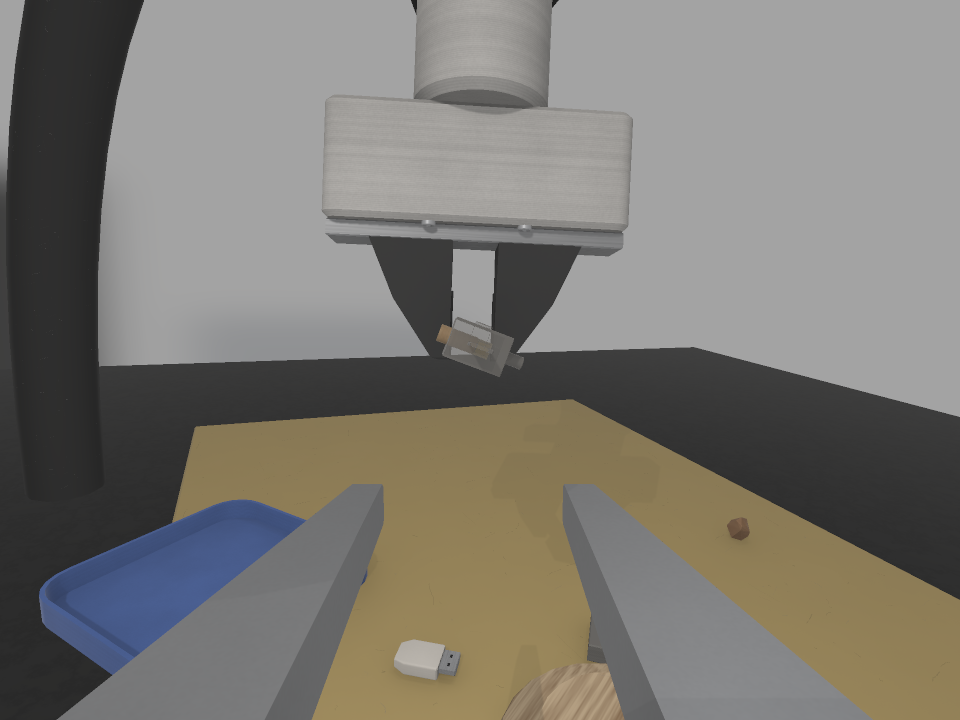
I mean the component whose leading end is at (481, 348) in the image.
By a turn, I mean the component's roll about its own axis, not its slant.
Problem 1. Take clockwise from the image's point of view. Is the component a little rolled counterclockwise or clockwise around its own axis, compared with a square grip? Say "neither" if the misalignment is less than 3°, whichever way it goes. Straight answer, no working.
Clockwise
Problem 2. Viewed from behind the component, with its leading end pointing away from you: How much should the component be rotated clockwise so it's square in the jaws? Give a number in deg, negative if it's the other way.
19
